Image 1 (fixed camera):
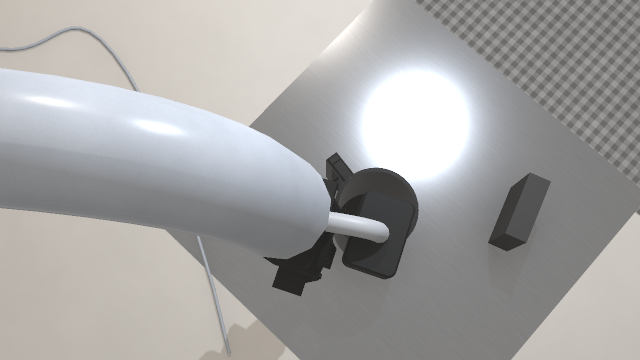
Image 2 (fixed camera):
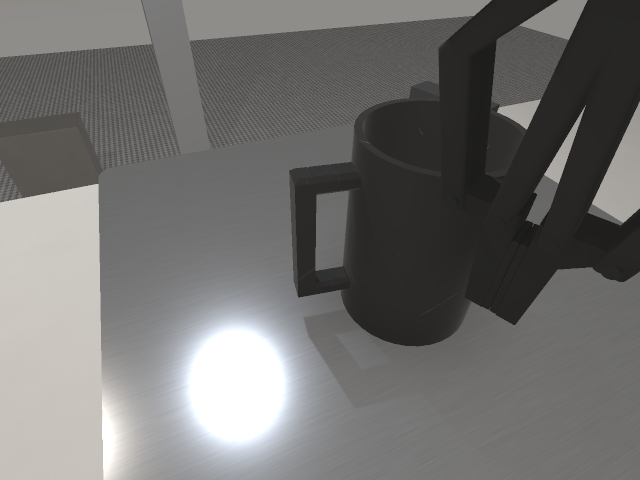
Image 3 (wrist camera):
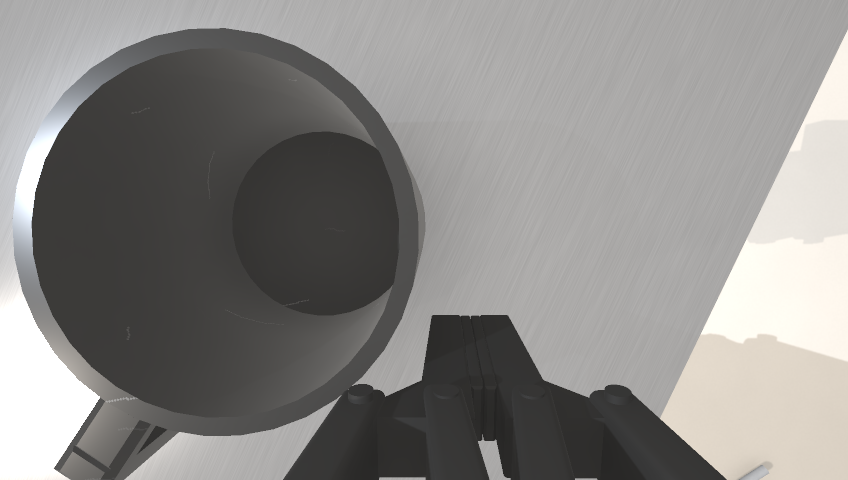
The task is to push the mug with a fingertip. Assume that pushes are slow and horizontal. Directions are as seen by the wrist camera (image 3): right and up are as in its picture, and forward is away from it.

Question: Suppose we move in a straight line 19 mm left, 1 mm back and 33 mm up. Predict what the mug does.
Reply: It slides, and turns counterclockwise by about 25° (seen from above).

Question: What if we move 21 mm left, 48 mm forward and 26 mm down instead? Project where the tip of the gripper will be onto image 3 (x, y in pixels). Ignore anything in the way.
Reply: (399, 386)

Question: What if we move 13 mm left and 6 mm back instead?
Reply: (420, 340)
